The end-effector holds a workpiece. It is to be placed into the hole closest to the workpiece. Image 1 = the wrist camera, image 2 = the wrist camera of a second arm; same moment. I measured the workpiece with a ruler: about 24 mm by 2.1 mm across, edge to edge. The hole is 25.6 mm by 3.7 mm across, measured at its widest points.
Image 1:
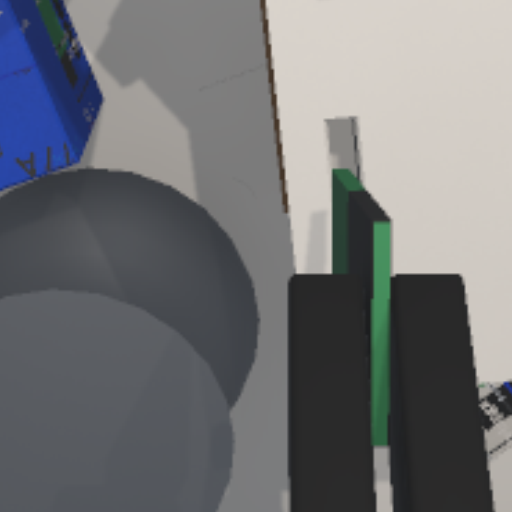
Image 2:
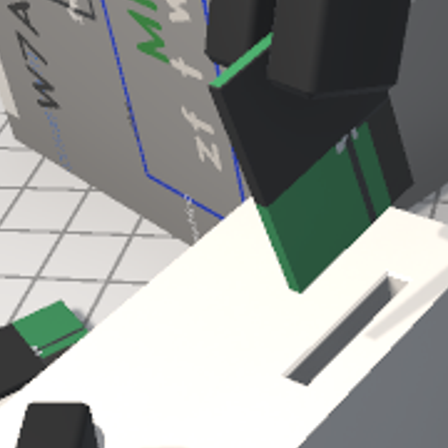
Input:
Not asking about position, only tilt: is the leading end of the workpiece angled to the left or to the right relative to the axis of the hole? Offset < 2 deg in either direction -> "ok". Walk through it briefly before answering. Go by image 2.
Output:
Leading end at (353, 236)
20 mm back along its center line: (312, 113)
If it were straight, that would be at (337, 104)
The difference has a component of 25.9 px to the left
At about 8.15 px/mm, that's 25.9 / 8.15 = 3.2 mm
Its rear end leans asin(3.2 / 20) = 9° that way, so its leading end points to the right
Answer: Right
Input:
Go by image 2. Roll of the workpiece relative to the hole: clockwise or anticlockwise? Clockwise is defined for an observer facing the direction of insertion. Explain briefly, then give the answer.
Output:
Across its leading end, its midline runs from (295, 292) to (408, 182)
Matched to the hole, that would run from (303, 295) to (401, 180)
So it's rolled about 6° clockwise
Answer: Clockwise
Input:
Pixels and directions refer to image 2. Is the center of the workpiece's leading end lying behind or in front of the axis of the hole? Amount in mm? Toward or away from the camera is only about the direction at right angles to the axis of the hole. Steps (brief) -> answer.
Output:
Image 2: leading end at (353, 236), hole at (349, 325)
Image 1: leading end at (339, 265), hole at (349, 213)
Let g be the gap along the axis, d the offset away from image 2's camera, and s the offset to the right in image 2
s ≈ 2.3 mm
In image 2 it looks 11.8 mm out along the axis: 0.77 g + 0.64 d - 0.01 s = 11.8
In image 1 it looks -2.2 mm across the axis (right is positive): 0.59 d - 0.81 s = -2.2
Solving: g = 15.8 mm, d = -0.6 mm
Answer: 0.6 mm in front
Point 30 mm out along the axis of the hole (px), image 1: (363, 300)
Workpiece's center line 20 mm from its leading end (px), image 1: (363, 306)
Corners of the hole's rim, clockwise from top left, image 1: (326, 122), (355, 119), (371, 300), (344, 302)
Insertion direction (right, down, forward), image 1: [-0.01, -0.37, 0.93]
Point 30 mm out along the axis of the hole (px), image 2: (324, 145)
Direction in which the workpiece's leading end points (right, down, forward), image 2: [0.25, 0.66, 0.71]
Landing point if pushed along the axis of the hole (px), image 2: (365, 326)
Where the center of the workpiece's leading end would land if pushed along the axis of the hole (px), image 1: (334, 221)
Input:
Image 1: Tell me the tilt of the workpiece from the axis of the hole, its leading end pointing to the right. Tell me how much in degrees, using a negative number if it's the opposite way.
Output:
-6
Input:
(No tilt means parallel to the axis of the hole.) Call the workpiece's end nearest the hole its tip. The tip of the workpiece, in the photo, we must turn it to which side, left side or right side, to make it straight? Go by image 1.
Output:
right
